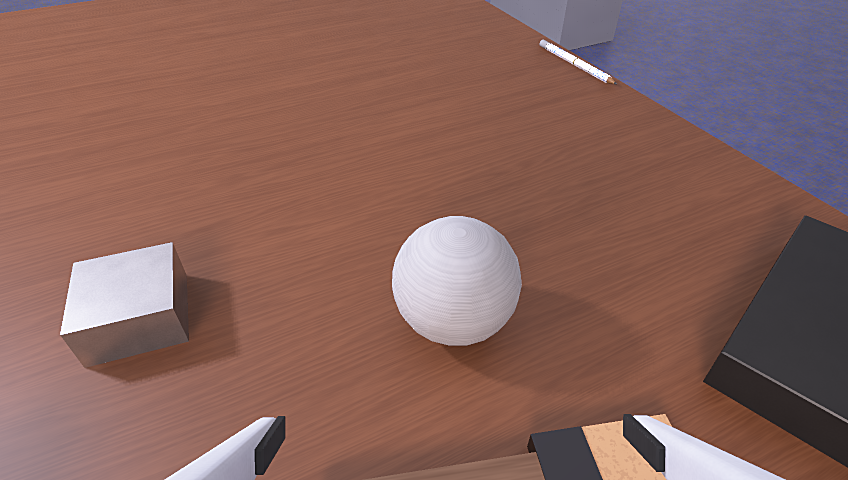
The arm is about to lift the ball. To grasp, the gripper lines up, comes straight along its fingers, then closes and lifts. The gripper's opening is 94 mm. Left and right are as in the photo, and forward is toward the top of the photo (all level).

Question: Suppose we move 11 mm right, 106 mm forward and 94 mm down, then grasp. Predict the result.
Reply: It slips out as the fingers close.

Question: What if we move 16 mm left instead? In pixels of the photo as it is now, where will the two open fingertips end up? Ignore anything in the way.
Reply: (228, 426) and (565, 424)

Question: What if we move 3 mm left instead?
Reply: (276, 426) and (613, 424)

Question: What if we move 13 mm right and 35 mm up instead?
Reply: (317, 351) and (716, 350)
